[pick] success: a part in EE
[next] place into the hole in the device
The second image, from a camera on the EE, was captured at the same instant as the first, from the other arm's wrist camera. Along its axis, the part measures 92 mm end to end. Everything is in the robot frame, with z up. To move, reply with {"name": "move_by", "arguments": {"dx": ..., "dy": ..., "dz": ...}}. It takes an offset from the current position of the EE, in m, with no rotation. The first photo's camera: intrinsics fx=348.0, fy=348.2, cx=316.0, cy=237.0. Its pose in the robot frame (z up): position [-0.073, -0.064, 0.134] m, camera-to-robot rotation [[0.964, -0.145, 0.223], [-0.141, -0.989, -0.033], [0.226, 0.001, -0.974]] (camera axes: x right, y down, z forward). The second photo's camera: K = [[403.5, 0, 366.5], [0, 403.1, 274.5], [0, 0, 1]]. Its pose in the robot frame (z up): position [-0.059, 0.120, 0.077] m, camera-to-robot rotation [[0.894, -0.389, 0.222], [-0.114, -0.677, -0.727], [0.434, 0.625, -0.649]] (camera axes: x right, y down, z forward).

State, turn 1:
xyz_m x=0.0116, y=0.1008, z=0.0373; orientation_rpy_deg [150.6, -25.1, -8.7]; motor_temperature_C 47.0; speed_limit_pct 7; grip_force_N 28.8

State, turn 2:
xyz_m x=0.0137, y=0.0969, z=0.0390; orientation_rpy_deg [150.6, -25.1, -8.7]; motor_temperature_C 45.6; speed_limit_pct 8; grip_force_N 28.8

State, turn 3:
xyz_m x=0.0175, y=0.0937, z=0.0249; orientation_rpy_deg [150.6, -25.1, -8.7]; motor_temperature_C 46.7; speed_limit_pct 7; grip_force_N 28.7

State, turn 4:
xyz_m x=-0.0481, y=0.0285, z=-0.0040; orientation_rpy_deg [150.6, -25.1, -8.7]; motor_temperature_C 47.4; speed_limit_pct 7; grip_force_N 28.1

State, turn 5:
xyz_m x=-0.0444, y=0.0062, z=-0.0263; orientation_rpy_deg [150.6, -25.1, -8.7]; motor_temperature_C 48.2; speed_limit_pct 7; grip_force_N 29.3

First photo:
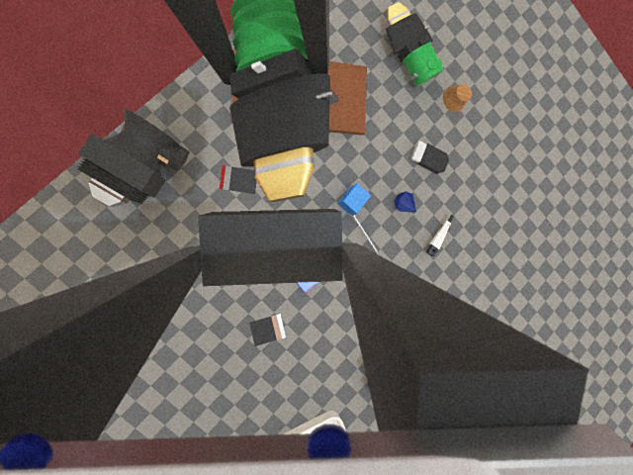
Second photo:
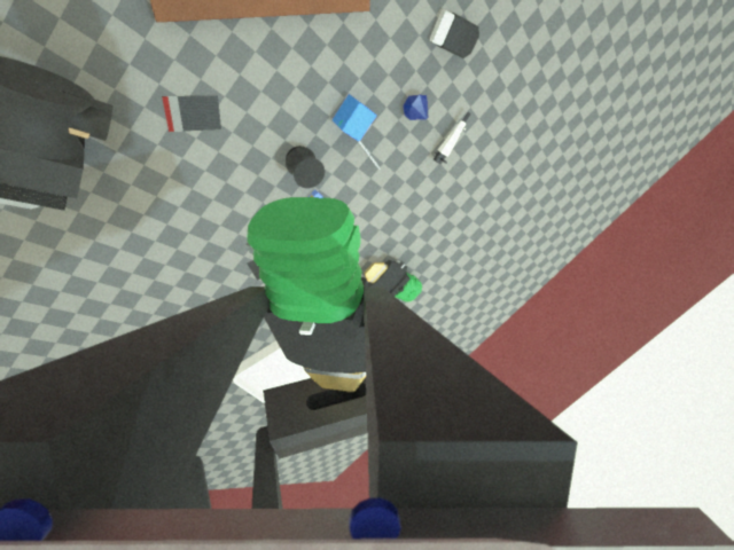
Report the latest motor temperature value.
48.2 C
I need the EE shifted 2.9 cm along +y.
{"name": "move_by", "arguments": {"dx": 0.0000, "dy": 0.0290, "dz": 0.0000}}
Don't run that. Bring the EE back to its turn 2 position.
{"name": "move_by", "arguments": {"dx": 0.0581, "dy": 0.0907, "dz": 0.0653}}
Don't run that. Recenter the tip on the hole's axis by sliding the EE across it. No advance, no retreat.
{"name": "move_by", "arguments": {"dx": -0.0017, "dy": -0.0001, "dz": 0.0021}}
